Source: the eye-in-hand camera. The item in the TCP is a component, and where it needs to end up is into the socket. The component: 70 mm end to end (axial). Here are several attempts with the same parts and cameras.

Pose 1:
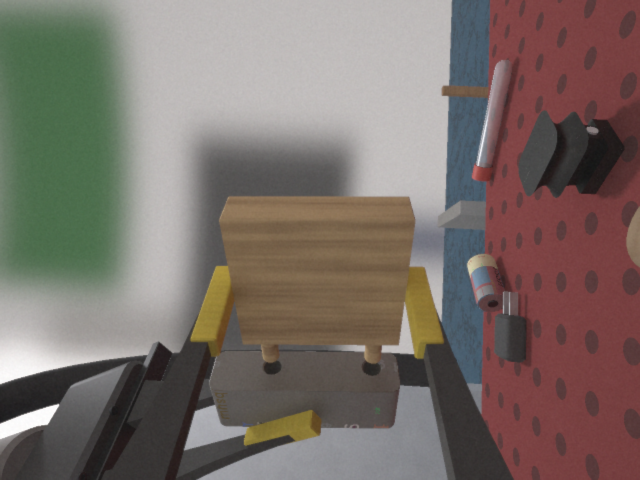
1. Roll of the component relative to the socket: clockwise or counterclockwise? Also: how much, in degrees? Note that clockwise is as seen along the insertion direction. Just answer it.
0.0 degrees

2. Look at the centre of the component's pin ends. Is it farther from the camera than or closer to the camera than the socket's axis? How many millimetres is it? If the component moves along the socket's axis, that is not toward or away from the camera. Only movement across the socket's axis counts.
0 mm

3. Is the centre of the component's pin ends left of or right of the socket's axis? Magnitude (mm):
0 mm

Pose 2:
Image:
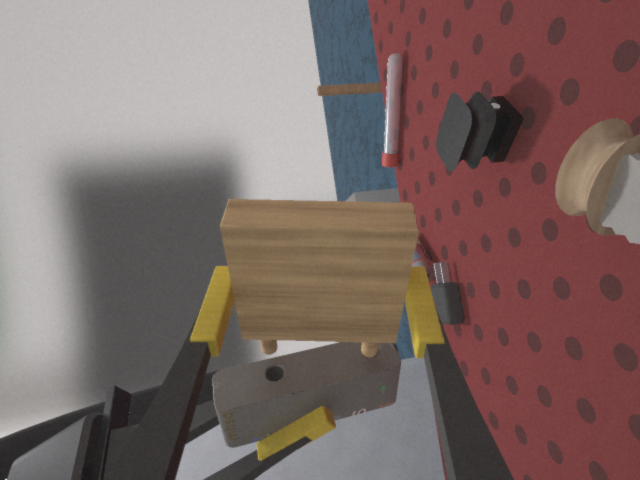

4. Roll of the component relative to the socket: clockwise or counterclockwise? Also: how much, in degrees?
17.0 degrees clockwise

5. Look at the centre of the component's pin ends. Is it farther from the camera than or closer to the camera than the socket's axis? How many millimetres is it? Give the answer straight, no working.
2 mm farther

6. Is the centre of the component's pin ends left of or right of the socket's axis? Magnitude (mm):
2 mm left
